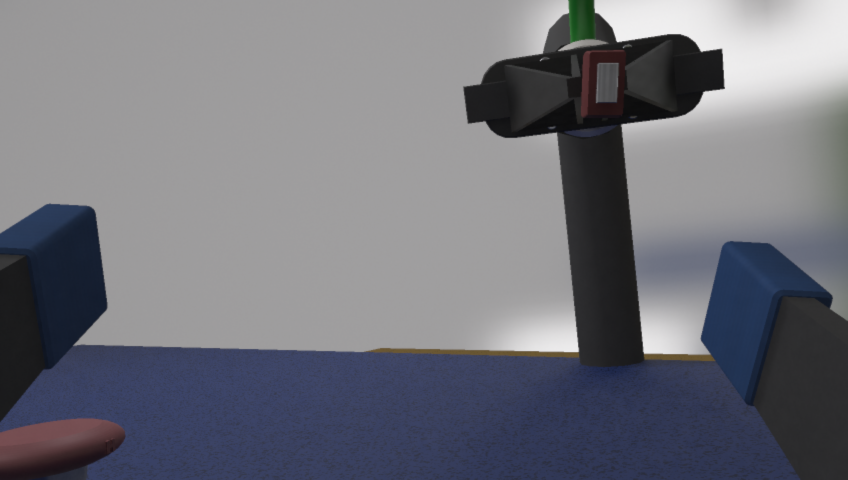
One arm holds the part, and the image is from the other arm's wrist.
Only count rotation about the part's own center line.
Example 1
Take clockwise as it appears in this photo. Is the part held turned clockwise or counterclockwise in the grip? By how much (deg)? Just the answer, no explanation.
7° clockwise
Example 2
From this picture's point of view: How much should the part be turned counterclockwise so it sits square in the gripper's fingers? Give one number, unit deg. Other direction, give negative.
7
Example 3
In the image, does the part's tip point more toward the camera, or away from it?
toward
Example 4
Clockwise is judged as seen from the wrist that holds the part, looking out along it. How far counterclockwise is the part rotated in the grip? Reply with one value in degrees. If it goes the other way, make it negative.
7
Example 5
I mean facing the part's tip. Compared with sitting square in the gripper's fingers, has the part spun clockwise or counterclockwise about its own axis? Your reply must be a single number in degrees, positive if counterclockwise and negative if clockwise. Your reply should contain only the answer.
-7
